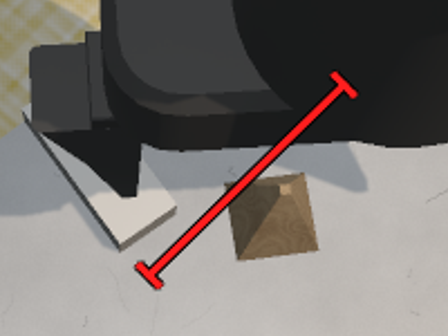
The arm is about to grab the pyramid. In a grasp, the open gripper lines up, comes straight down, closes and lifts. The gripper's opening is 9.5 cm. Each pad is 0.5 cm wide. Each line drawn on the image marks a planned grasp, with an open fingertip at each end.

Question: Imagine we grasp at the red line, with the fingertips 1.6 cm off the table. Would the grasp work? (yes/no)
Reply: no
